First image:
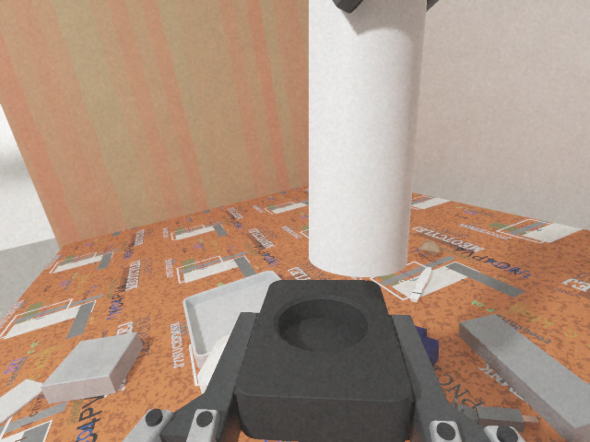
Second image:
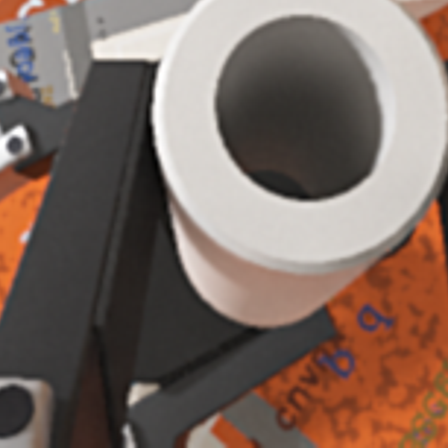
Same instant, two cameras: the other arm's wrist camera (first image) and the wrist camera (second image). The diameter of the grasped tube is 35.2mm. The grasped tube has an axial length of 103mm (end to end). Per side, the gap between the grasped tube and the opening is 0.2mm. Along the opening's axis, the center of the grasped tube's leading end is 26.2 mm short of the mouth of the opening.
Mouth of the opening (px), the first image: (322, 319)
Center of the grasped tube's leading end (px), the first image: (356, 257)
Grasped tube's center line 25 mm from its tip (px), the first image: (359, 190)
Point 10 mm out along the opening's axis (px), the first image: (321, 296)
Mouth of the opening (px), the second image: (240, 185)
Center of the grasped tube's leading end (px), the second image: (265, 225)
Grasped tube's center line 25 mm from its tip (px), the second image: (271, 206)
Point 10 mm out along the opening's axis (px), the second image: (238, 177)
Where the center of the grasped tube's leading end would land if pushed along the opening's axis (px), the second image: (267, 242)
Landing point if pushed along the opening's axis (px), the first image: (355, 319)

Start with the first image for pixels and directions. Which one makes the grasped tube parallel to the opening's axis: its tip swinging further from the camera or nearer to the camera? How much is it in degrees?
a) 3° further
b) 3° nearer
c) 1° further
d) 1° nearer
a

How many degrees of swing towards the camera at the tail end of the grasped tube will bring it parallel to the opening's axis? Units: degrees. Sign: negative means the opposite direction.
3

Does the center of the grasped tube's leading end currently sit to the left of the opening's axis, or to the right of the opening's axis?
Right

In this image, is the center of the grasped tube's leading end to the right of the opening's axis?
Yes

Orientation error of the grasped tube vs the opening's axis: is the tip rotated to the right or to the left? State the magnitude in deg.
2° left

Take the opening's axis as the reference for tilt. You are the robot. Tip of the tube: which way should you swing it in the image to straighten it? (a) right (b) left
a

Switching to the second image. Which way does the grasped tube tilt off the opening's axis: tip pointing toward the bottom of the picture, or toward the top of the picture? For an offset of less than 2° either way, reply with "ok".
ok

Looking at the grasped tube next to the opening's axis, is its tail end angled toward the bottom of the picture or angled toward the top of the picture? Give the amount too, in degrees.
0°
